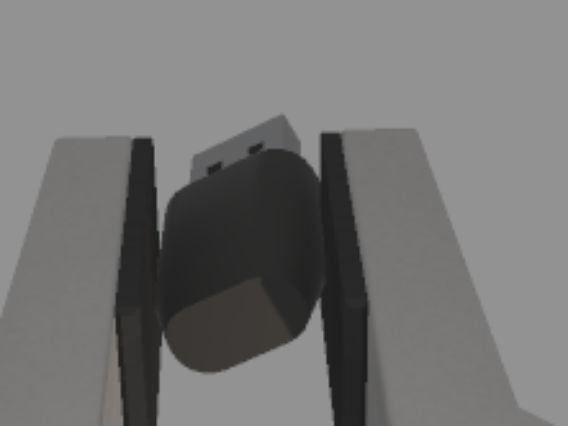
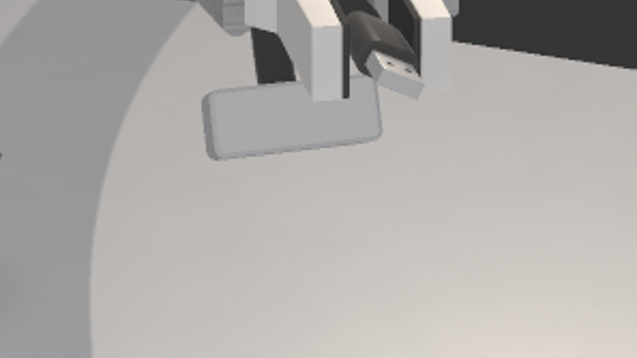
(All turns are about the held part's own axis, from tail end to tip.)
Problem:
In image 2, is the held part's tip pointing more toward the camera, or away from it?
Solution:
toward
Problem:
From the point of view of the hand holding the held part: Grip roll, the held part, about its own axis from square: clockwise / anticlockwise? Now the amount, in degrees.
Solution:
anticlockwise, 28°
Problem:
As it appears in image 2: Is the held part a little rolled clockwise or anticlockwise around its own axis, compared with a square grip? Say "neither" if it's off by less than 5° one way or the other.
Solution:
clockwise
